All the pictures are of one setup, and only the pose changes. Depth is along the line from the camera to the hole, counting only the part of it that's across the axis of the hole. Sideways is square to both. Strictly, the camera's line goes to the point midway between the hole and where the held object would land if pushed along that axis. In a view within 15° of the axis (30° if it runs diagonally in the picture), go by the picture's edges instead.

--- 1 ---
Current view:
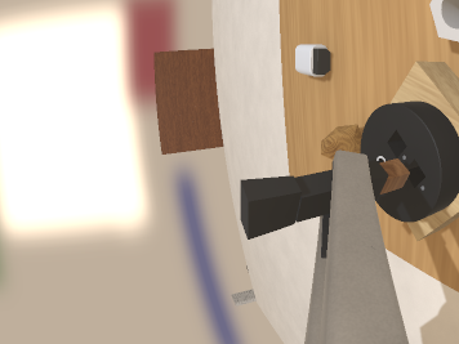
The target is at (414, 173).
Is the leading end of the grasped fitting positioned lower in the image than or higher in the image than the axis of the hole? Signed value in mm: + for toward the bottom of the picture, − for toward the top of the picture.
-2.4
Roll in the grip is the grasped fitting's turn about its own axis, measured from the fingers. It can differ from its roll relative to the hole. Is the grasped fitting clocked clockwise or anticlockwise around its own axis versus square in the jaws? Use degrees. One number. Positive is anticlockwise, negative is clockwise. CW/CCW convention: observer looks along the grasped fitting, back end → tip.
0

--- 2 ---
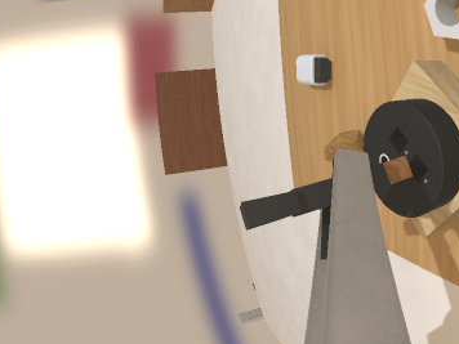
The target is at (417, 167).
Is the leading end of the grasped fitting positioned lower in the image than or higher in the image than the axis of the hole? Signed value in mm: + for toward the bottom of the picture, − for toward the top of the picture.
-1.6
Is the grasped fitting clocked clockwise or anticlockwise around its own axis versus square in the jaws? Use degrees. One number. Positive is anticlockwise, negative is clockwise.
-31

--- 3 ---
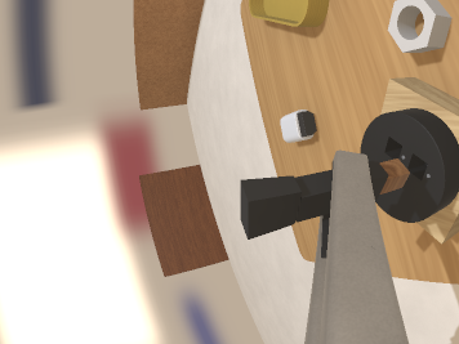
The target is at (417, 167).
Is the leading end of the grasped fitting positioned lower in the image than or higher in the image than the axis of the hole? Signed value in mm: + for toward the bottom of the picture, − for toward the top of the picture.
-0.3
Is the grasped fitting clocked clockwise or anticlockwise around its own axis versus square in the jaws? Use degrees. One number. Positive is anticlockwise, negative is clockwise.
0

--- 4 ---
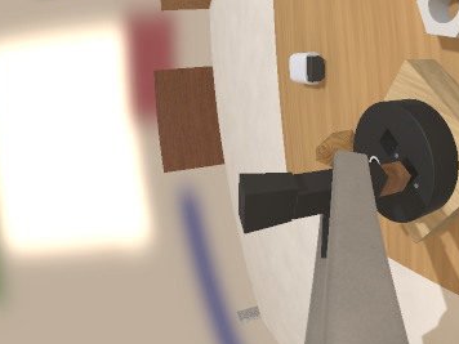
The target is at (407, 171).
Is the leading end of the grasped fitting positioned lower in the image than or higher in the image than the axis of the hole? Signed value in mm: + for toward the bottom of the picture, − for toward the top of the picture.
1.2
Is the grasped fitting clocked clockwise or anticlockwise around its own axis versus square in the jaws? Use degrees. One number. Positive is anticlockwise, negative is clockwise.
0

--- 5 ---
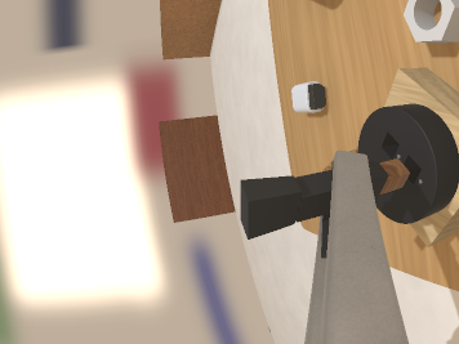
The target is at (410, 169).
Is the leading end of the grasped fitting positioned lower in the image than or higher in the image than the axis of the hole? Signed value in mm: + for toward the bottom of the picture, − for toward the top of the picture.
0.0
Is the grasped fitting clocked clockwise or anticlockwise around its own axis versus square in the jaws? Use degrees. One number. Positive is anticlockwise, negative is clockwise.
0

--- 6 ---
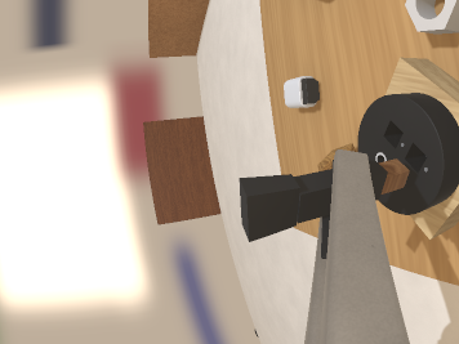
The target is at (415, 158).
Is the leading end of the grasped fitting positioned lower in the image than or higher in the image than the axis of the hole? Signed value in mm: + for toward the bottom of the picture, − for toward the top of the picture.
4.7
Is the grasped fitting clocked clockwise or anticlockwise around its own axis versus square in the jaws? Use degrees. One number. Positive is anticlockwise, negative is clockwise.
8
